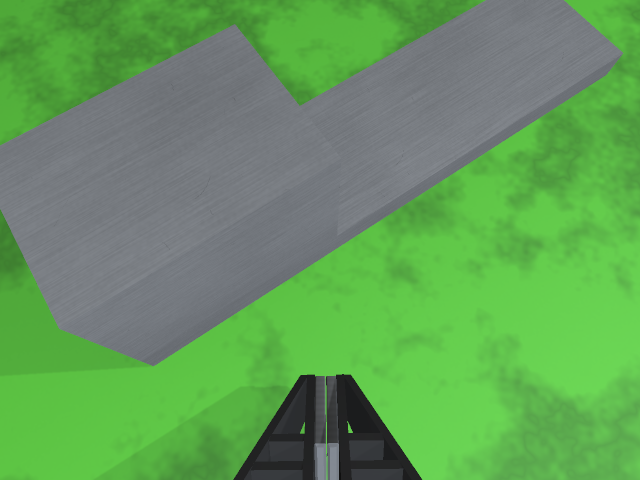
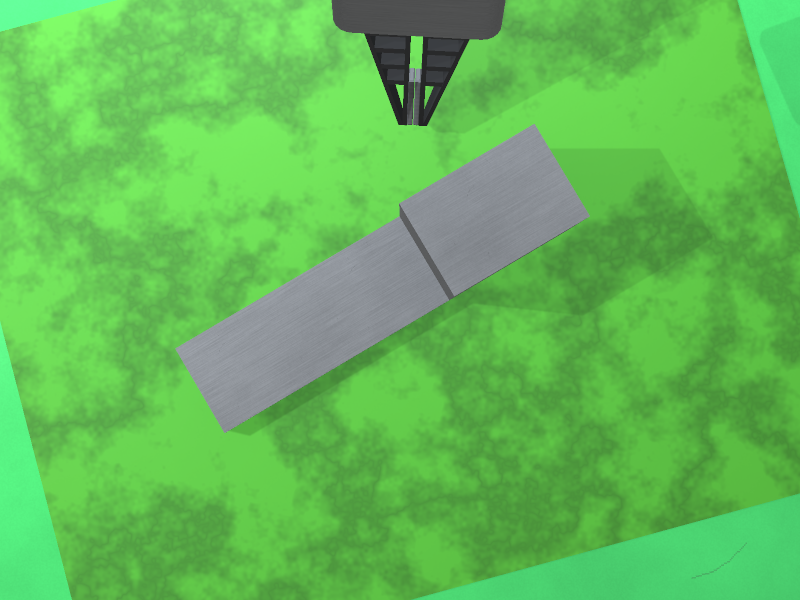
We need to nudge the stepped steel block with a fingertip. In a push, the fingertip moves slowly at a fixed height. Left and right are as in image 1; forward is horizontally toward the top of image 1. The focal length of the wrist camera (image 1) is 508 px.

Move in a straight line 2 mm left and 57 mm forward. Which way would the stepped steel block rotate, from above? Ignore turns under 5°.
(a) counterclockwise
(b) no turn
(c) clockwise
a

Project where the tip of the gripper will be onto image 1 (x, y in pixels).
(317, 169)
